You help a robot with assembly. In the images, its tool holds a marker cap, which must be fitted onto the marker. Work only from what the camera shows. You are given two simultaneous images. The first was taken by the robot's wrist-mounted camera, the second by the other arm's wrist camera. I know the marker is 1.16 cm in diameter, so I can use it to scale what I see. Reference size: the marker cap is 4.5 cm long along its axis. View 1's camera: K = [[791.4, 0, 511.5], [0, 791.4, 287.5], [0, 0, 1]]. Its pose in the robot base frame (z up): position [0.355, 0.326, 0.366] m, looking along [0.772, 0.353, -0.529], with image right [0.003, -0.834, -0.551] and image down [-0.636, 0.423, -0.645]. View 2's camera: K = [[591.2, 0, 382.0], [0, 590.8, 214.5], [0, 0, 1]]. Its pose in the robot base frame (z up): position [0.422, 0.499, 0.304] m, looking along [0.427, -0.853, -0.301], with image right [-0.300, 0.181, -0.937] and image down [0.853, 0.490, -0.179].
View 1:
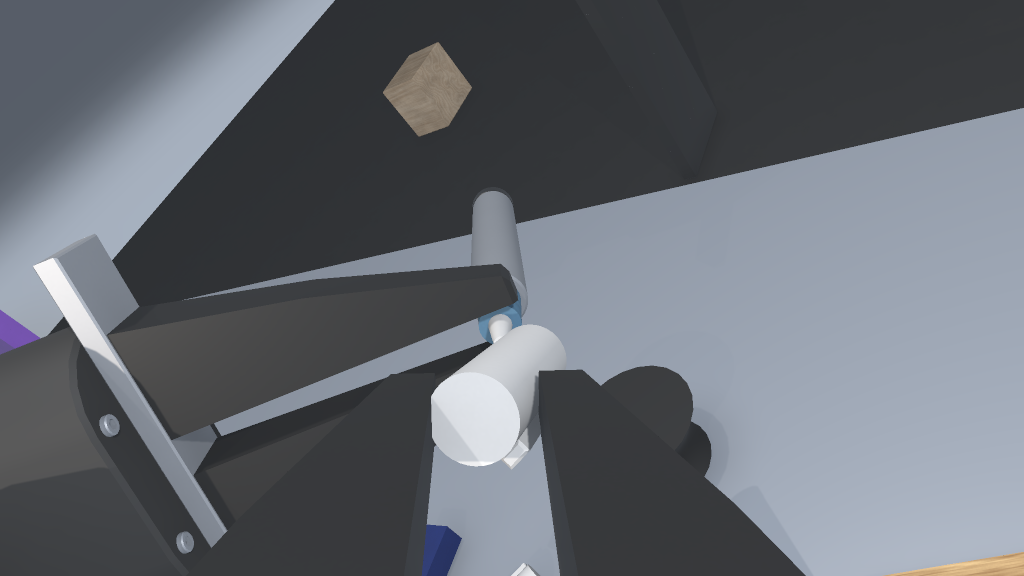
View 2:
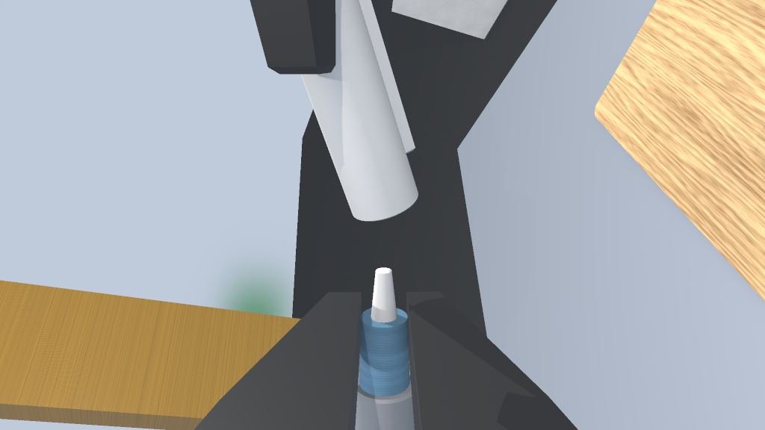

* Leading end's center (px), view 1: [531, 359]
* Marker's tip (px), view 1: [501, 343]
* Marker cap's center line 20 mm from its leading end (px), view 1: [509, 381]
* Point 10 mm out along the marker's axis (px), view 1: [502, 361]
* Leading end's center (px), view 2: [385, 203]
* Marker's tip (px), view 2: [383, 270]
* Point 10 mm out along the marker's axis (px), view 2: [383, 226]
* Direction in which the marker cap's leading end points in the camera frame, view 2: [0.29, 0.85, 0.43]
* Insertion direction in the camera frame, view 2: [0.01, 0.96, 0.29]
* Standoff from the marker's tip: 13 mm
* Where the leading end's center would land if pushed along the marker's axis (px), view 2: [385, 259]
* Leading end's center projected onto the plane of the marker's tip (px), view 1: [528, 335]
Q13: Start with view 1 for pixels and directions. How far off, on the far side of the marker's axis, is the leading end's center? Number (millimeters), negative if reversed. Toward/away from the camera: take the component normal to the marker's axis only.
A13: -1
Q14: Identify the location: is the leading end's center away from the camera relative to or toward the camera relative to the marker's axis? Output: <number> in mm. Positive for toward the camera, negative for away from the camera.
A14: 1
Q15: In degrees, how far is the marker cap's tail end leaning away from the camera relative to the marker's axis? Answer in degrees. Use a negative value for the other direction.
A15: -14
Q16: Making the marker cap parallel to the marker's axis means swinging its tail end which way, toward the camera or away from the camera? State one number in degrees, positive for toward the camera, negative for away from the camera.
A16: -14
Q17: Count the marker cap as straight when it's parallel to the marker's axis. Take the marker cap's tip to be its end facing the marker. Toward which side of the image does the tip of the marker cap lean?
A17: Right
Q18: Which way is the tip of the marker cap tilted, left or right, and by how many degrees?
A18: Right, 14 degrees
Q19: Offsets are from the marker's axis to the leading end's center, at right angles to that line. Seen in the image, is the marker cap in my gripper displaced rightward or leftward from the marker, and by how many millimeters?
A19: Rightward, 6 mm
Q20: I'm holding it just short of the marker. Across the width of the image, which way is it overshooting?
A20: To the right.
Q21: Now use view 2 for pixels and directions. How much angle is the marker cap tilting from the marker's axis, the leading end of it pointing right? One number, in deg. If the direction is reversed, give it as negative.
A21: 17
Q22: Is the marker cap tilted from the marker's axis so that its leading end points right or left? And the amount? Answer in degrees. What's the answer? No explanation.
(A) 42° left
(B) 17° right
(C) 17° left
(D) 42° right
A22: B
